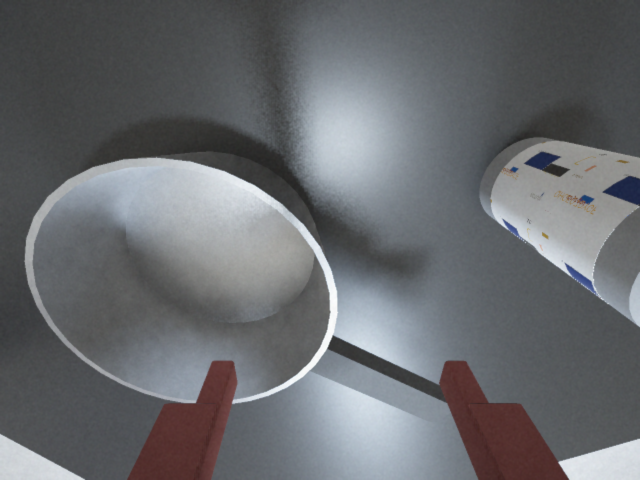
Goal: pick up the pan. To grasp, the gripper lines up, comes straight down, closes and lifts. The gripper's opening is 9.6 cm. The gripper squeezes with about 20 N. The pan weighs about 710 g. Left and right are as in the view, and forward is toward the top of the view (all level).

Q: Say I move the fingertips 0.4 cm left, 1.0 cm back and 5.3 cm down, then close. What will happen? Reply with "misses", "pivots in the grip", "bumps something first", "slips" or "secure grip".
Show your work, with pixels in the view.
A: Open fingertips: [252, 313] and [402, 313]
Their height above the table: 4.4 cm
Way in: clear.
The fingers overlap it by 2.3 cm from their tips.
Width at the pads: 1.2 cm
Once gripped, the pads press on it about 10° from head-on.
Weight: about 710 g
Center of mass: [221, 271], 7.1 cm horizontally from the middle of where it's gripped
That's more twist than the pads can resist.
Answer: pivots in the grip

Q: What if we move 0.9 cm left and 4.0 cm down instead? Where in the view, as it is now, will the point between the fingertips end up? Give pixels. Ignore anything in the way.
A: [319, 314]

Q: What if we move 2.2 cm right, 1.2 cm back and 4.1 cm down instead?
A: [370, 329]
